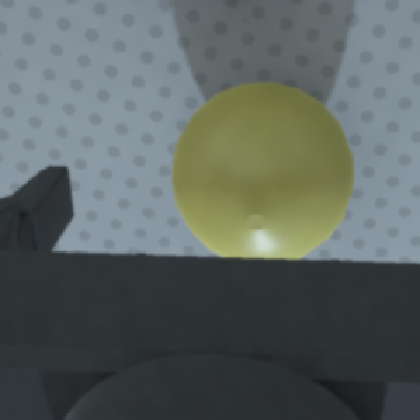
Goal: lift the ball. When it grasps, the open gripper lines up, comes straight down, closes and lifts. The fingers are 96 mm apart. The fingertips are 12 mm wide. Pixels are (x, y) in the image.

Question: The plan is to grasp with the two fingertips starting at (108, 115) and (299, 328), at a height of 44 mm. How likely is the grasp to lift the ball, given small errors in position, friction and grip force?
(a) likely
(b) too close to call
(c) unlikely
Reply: c
